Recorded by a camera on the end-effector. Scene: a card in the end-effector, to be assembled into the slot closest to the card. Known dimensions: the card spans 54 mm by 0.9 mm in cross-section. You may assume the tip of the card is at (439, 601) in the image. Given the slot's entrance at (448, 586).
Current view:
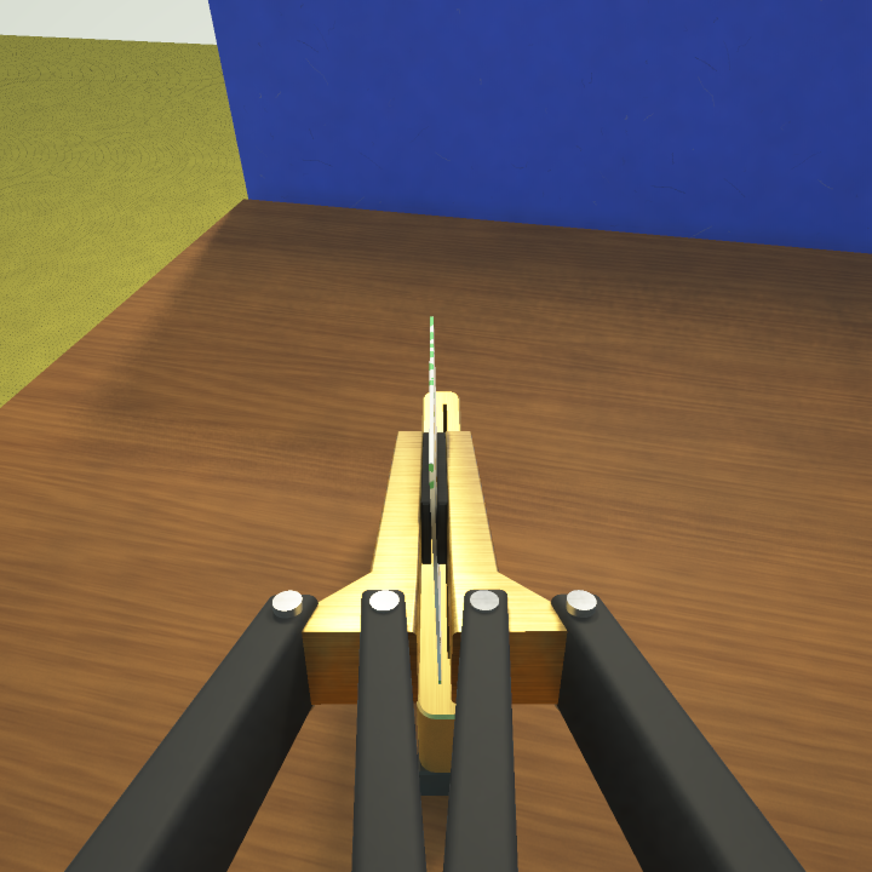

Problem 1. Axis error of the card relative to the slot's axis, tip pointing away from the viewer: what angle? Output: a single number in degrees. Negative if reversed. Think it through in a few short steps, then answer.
Tip at (439, 601)
50 mm back along its center line: (435, 491)
If it were straight, that would be at (440, 493)
The difference has a component of 1.9 px away from the viewer
At about 2.85 px/mm, that's 1.9 / 2.85 = 0.7 mm
Its top leans asin(0.7 / 50) = 1° that way, so its tip points toward the viewer
Final answer: -1

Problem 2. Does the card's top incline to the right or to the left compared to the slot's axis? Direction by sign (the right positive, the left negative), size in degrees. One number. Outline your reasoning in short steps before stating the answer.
Tip at (439, 601)
50 mm back along its center line: (435, 491)
If it were straight, that would be at (440, 493)
The difference has a component of 4.9 px to the left
At about 3.85 px/mm, that's 4.9 / 3.85 = 1.3 mm
Its top leans asin(1.3 / 50) = 1° that way, so its tip points to the right
Final answer: -1

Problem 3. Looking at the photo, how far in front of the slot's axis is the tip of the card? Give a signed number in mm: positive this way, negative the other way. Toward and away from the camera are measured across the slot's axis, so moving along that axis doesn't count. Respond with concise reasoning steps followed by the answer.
Tip at (439, 601), slot at (448, 586)
Gap along the axis ≈ 19.7 mm
Pushed straight in, it lands at (439, 634)
Its miss has a component of 48.1 px toward the viewer
Scale that way ≈ 2.54 px/mm
Offset = 48.1 / 2.54 = 18.9 mm
Final answer: 18.9

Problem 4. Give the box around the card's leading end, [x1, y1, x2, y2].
[437, 537, 441, 679]

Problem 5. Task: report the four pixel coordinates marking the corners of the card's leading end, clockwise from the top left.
(437, 537), (440, 537), (441, 679), (438, 679)

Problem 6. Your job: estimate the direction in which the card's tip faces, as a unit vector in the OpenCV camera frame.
[0.02, 0.75, 0.66]

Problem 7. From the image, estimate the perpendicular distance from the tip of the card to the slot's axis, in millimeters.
19.2
